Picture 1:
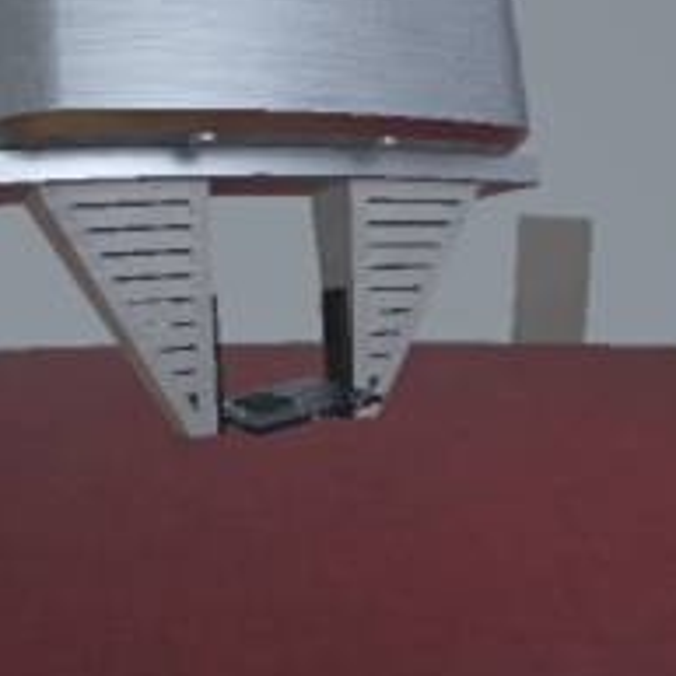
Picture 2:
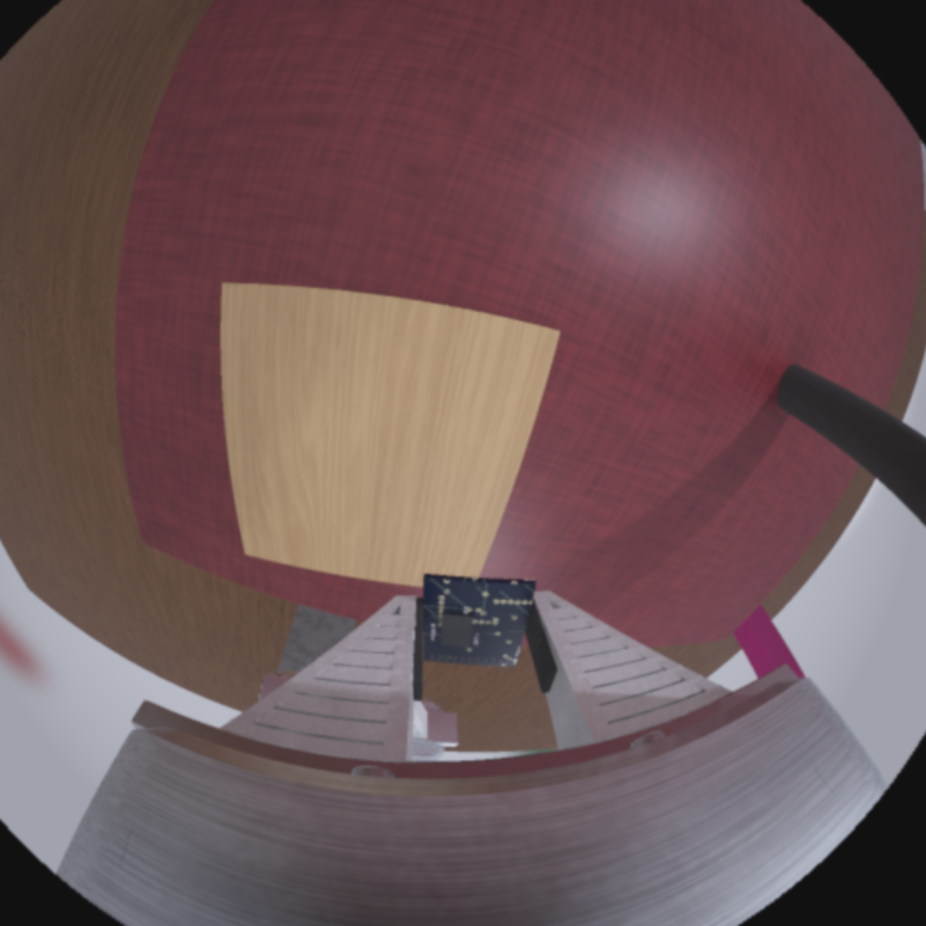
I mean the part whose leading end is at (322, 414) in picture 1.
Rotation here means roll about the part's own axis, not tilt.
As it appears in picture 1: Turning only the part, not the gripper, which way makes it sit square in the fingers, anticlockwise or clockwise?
clockwise

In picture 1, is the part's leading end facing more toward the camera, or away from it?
toward

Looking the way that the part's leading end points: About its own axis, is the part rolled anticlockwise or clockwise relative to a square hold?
clockwise

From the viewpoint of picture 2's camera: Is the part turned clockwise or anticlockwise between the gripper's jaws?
clockwise

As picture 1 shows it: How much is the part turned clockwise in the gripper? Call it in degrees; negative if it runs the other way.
-8

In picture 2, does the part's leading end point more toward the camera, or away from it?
away
